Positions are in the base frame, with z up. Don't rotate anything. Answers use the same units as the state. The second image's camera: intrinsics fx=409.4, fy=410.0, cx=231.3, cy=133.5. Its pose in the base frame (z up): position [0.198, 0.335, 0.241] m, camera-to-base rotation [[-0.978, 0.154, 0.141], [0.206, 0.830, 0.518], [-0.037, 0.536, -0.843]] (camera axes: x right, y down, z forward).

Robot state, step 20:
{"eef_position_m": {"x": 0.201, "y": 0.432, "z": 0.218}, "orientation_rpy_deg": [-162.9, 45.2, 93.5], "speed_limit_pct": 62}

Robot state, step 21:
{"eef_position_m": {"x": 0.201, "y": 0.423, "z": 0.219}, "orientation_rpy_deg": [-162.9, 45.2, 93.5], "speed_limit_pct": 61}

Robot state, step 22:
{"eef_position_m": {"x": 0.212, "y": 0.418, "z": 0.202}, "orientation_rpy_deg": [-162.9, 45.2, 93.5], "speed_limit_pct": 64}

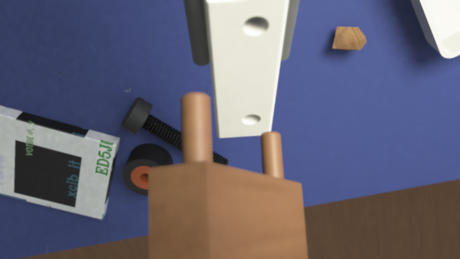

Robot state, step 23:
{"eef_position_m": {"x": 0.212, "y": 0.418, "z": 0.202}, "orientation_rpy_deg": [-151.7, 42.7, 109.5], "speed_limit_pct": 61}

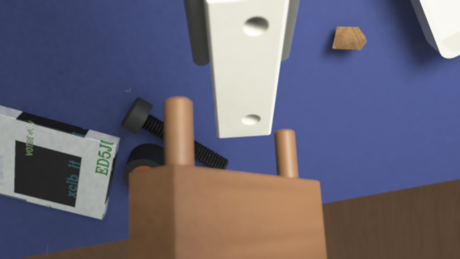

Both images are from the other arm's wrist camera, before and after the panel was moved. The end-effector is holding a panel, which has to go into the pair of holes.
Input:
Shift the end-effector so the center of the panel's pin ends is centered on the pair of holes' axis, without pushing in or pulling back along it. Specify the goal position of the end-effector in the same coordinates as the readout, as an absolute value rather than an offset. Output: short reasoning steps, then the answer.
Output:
Now at {"x": 0.212, "y": 0.418, "z": 0.202}
Move by {"x": -0.003, "y": 0.008, "z": -0.004}
x: 0.212 - 0.003 = 0.209
y: 0.418 + 0.008 = 0.426
z: 0.202 - 0.004 = 0.198
So: {"x": 0.209, "y": 0.426, "z": 0.198}
